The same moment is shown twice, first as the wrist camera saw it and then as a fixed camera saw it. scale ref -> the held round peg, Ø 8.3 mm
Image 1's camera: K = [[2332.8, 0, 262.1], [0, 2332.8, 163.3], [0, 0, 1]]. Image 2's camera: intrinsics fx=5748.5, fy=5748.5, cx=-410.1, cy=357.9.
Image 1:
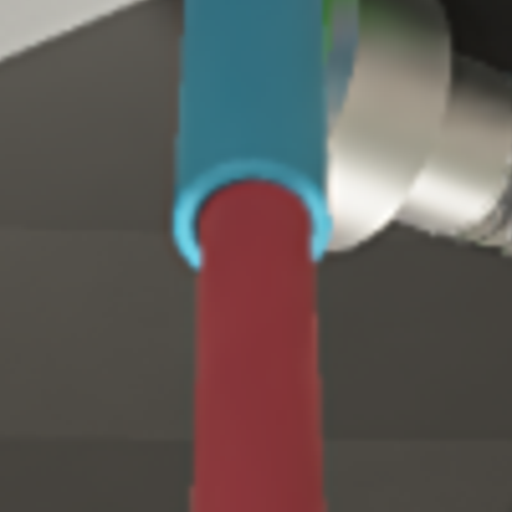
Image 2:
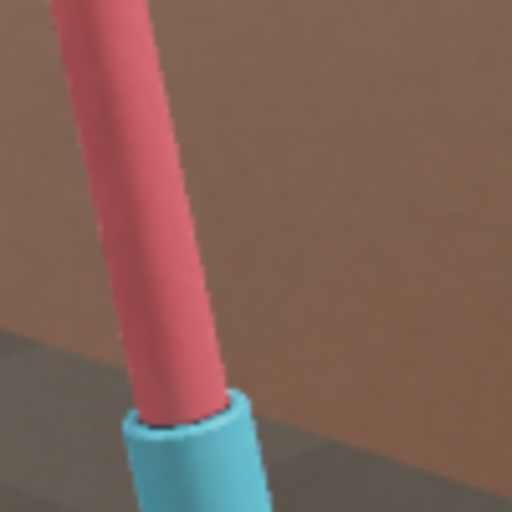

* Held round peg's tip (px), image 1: (256,227)
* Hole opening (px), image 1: (252,227)
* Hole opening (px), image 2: (184,410)
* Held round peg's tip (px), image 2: (183,407)
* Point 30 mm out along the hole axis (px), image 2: (117,100)
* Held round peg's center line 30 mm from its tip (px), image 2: (117,96)
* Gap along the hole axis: 0.2 mm
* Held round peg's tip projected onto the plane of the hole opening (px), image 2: (183,409)
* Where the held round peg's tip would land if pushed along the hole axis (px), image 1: (256,226)
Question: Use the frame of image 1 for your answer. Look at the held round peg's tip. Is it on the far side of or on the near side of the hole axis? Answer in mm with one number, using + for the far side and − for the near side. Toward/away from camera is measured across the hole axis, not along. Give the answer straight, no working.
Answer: -0.2
